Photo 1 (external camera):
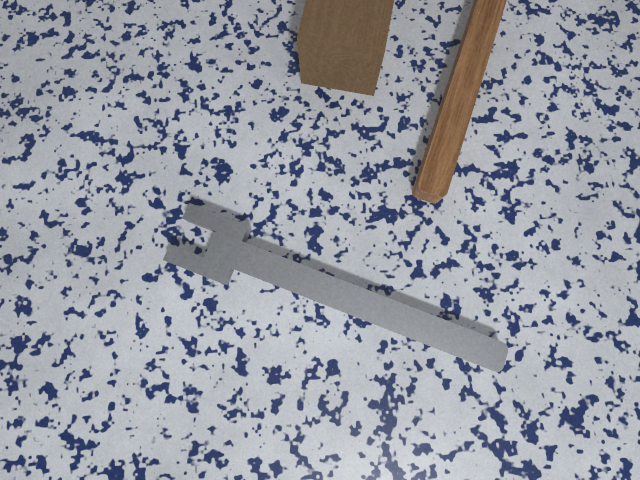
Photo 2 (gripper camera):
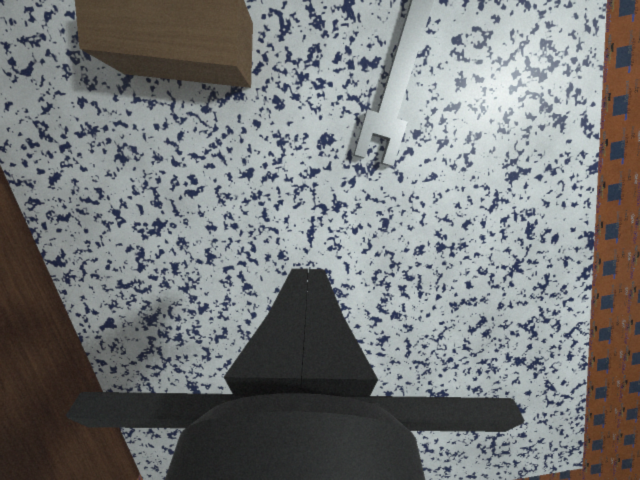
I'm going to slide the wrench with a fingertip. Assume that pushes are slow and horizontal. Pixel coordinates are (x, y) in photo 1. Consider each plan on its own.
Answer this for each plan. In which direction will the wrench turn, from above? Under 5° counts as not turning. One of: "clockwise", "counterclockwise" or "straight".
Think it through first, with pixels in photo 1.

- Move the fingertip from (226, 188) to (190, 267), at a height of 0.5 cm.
Center of mass: (320, 287)
Looking along the push, its line passes 7.8 cm right of the center of mass.
Pushing on the right turns it counterclockwise.
Answer: counterclockwise

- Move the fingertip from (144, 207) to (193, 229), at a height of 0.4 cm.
Center of mass: (320, 287)
The line of the push goes through the center of mass.
That leaves almost no lever to turn it.
Answer: straight

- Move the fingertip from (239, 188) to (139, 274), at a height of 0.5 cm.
Center of mass: (320, 287)
Looking along the push, its line passes 8.1 cm right of the center of mass.
Pushing on the right turns it counterclockwise.
Answer: counterclockwise

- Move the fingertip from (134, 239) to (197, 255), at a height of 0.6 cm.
Center of mass: (320, 287)
The line of the push goes through the center of mass.
That leaves almost no lever to turn it.
Answer: straight

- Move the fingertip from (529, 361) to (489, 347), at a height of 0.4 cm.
Center of mass: (320, 287)
The line of the push goes through the center of mass.
That leaves almost no lever to turn it.
Answer: straight

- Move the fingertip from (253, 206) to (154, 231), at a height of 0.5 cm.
Center of mass: (320, 287)
Looking along the push, its line passes 6.0 cm right of the center of mass.
Pushing on the right turns it counterclockwise.
Answer: counterclockwise

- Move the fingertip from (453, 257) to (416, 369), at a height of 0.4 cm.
Center of mass: (320, 287)
Looking along the push, its line passes 6.9 cm left of the center of mass.
Pushing on the left turns it clockwise.
Answer: clockwise

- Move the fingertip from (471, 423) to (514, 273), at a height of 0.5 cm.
Center of mass: (320, 287)
Looking along the push, its line passes 10.7 cm right of the center of mass.
Pushing on the right turns it counterclockwise.
Answer: counterclockwise
